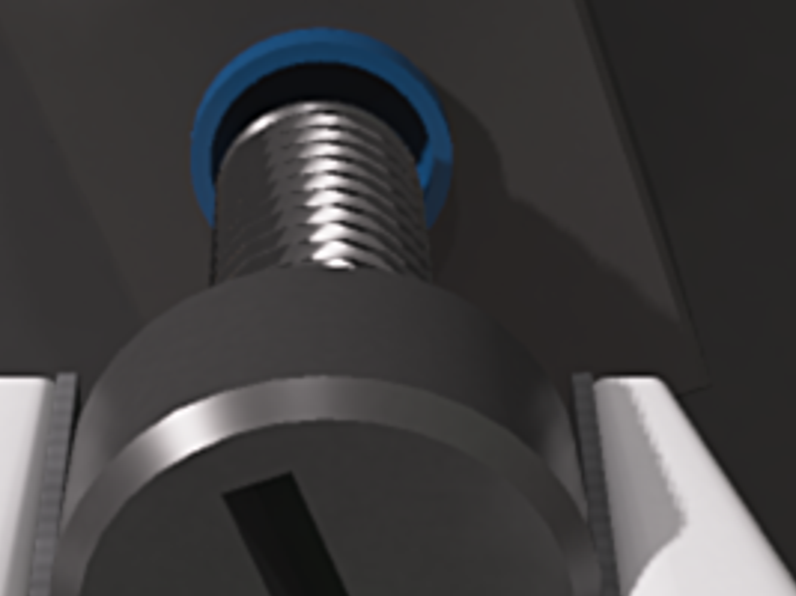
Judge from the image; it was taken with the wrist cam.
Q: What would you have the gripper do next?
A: It's lined up and straight, so push it straight in.
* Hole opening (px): (321, 165)
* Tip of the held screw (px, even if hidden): (318, 193)
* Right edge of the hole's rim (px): (432, 165)
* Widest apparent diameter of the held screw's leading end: 192 px
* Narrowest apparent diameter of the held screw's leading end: 173 px
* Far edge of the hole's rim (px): (320, 264)
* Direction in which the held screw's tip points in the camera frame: [-0.01, -0.53, 0.85]
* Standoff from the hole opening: 4 mm
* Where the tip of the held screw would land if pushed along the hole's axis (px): (319, 169)
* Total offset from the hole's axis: 0 mm
